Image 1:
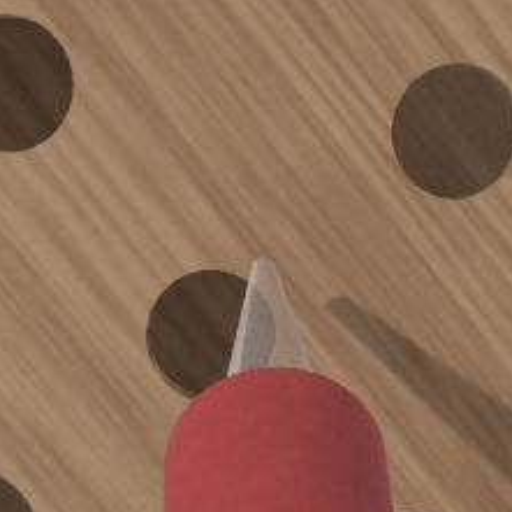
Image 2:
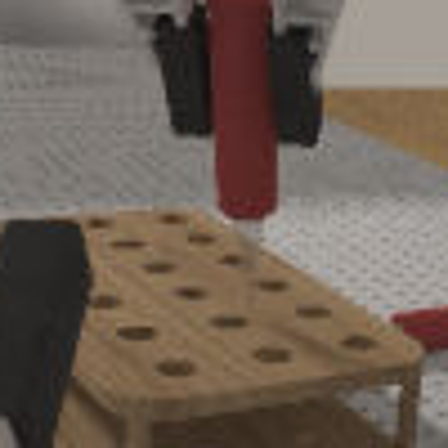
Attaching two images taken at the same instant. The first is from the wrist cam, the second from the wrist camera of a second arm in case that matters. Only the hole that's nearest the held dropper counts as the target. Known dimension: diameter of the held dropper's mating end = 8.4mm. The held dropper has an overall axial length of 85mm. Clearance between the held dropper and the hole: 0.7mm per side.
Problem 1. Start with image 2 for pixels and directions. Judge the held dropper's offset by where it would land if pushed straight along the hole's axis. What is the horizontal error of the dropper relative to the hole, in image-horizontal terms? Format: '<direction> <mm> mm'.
right 5 mm
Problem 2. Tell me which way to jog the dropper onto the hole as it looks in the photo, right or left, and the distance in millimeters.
Left, 5 millimeters
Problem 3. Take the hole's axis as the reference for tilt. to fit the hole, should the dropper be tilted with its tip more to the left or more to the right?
left
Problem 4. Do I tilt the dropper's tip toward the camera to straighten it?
Yes.
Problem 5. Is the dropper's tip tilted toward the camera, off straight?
No.
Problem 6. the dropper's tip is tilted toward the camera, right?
no
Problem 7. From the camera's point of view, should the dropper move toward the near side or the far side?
Toward the near side.
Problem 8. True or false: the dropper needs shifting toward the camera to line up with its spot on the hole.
True
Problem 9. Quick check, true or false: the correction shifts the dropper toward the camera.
True
